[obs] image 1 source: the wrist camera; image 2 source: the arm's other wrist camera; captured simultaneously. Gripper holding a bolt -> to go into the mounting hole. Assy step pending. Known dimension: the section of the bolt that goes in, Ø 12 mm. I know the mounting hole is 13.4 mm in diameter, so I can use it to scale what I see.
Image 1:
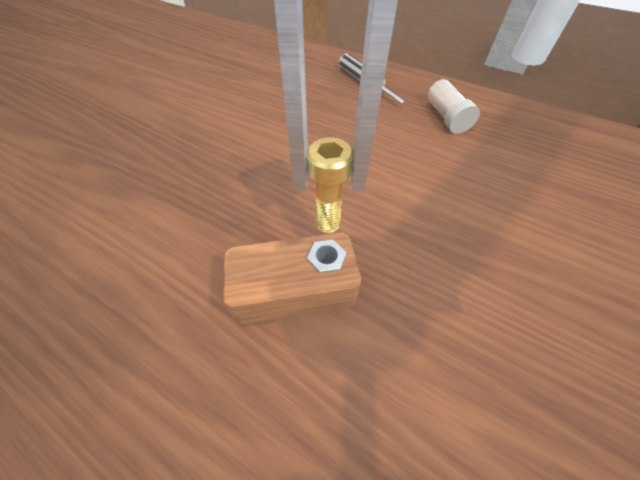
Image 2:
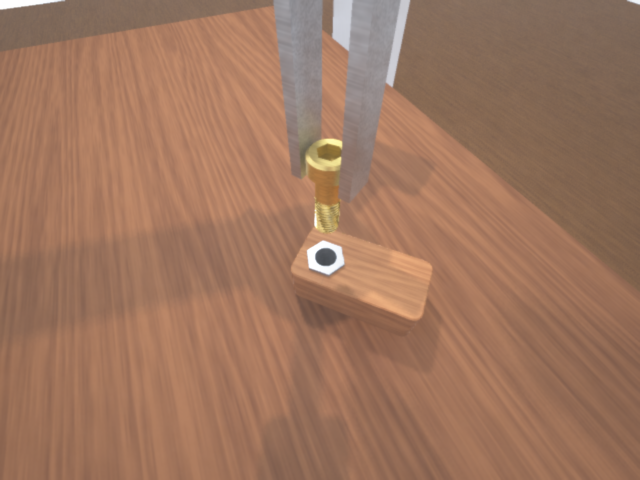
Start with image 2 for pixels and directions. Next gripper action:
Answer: It's lined up and straight, so guide it straight in.

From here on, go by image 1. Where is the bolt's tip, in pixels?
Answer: (328, 224)

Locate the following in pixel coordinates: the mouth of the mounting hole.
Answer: (326, 254)

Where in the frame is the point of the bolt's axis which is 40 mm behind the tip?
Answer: (329, 162)

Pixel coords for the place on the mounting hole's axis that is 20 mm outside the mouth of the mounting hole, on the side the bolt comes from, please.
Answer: (327, 234)

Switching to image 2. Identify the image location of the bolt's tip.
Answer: (326, 225)

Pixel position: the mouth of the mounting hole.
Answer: (325, 256)

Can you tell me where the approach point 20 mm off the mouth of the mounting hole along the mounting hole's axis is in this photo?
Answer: (326, 237)

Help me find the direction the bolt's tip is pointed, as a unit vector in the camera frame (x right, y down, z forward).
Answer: [0.00, 0.57, 0.82]

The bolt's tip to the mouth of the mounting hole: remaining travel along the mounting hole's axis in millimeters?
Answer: 30.1 mm

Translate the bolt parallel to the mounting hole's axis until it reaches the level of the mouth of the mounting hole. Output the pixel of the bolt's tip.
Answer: (325, 256)

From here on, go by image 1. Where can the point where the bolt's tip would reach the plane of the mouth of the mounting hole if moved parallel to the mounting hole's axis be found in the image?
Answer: (327, 255)

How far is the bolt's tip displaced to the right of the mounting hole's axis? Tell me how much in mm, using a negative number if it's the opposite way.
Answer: +0.2

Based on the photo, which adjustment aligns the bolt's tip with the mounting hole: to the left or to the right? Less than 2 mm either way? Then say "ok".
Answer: ok

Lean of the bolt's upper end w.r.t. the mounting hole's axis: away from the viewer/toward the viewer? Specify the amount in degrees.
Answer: 0 deg
